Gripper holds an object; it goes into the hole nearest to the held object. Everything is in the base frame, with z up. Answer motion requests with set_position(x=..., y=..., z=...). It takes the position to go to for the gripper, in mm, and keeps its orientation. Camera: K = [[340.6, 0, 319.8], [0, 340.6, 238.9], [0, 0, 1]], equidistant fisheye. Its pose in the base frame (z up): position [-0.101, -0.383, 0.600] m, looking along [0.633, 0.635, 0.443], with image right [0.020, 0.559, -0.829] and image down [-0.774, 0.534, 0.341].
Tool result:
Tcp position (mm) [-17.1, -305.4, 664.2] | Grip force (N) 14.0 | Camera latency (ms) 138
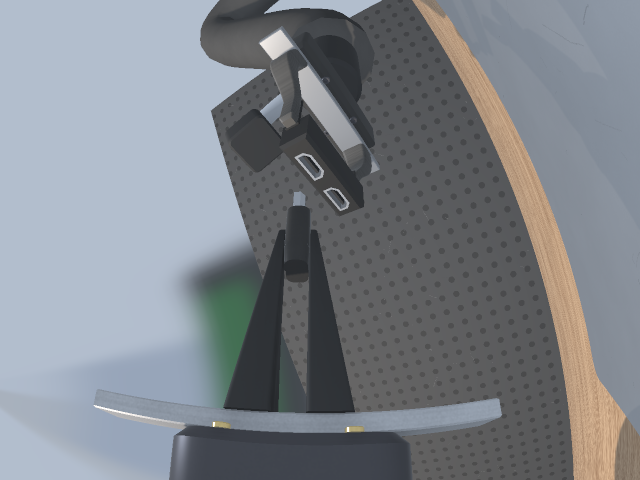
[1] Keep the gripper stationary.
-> set_position(x=-17.1, y=-305.4, z=664.2)
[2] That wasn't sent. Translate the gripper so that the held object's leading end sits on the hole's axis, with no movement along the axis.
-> set_position(x=-17.2, y=-305.8, z=659.9)
